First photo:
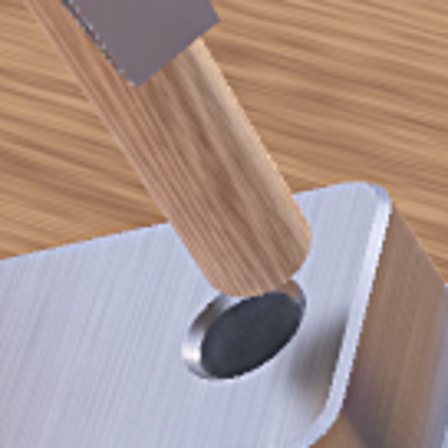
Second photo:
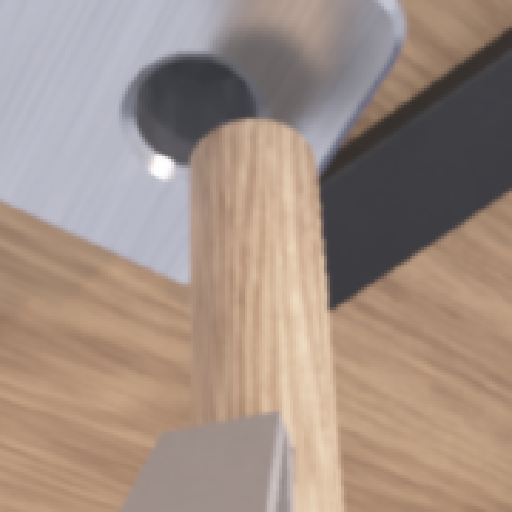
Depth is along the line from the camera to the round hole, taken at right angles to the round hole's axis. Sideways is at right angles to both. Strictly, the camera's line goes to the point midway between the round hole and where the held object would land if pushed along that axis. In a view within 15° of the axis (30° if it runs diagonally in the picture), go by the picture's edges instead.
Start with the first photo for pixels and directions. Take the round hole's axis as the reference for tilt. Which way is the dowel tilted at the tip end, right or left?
Left
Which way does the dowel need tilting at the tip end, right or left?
Right
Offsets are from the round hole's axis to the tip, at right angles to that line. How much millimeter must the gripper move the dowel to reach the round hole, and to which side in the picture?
6.8 mm to the left
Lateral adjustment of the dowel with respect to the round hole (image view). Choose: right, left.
Left
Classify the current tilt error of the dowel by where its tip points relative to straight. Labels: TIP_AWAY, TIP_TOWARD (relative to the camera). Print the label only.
TIP_AWAY
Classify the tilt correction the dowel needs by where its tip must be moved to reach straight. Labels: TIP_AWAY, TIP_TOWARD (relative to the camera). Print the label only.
TIP_TOWARD
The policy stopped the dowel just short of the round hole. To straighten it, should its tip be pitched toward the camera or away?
Its tip should be pitched toward the camera.
